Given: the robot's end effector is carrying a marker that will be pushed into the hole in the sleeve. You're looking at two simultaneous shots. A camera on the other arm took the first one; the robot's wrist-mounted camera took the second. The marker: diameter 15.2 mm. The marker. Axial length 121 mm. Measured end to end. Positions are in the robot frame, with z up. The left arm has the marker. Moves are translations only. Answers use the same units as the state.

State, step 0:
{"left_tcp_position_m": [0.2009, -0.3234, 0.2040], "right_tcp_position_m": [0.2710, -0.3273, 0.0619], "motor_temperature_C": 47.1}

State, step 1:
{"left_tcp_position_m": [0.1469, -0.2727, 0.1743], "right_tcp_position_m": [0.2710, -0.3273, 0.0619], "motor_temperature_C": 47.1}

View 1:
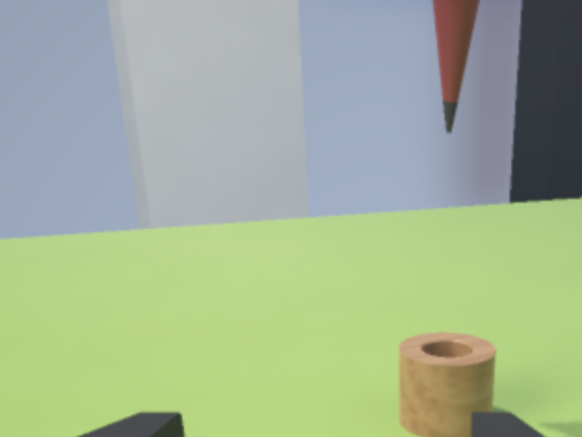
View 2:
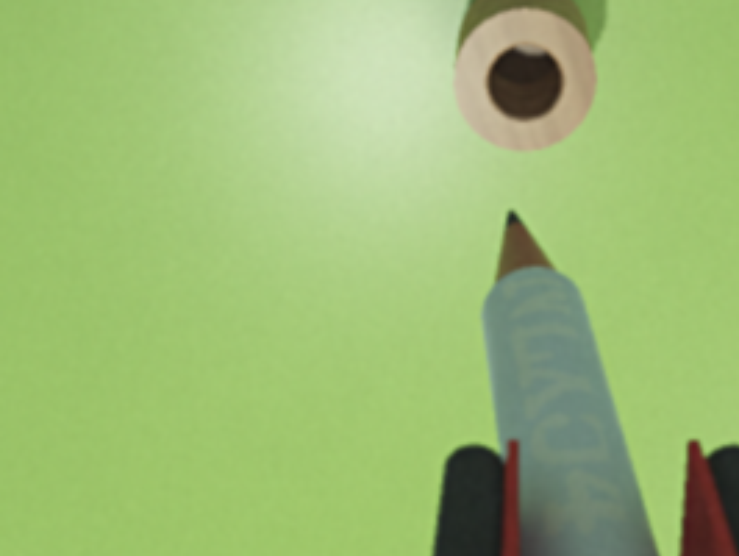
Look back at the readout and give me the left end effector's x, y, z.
[0.1469, -0.2727, 0.1743]
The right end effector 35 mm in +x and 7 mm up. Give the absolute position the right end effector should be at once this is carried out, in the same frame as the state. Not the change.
[0.3060, -0.3273, 0.0689]
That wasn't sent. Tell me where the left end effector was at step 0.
[0.2009, -0.3234, 0.2040]
